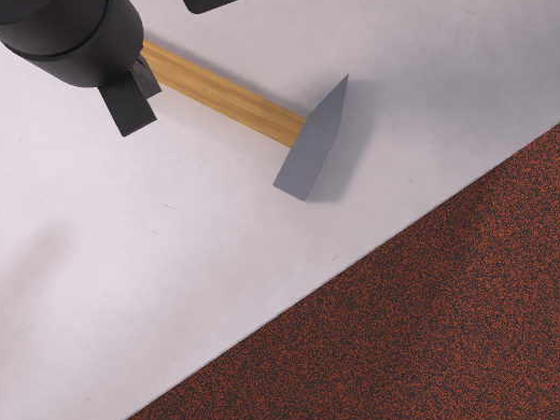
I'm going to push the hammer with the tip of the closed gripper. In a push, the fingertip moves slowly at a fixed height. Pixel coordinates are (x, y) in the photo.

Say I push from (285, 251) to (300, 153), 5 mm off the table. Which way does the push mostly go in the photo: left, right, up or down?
up

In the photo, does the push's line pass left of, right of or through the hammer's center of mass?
Through it

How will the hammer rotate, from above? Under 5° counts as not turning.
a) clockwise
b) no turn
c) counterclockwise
b
